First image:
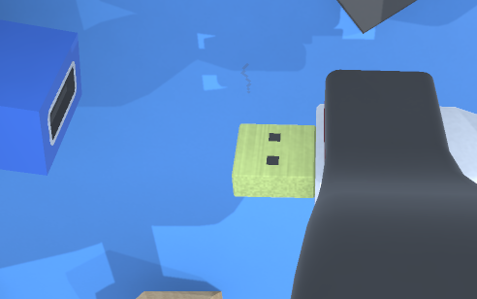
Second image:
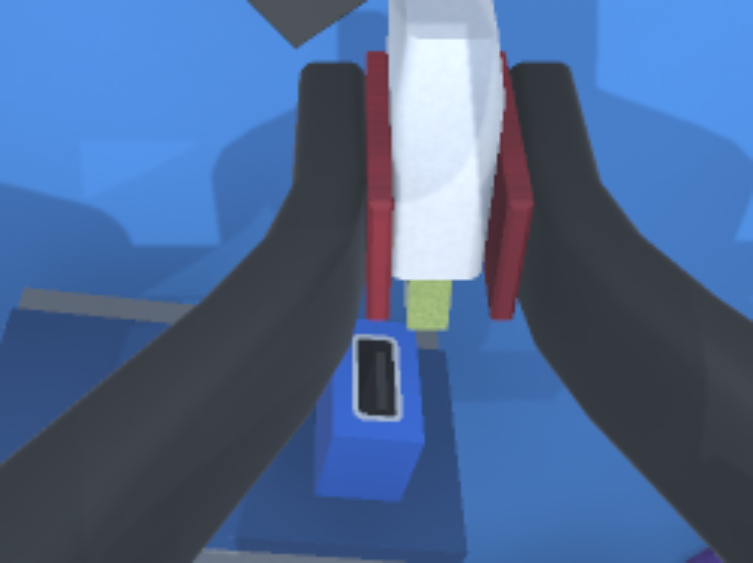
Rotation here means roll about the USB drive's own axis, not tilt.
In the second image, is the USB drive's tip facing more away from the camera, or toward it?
away
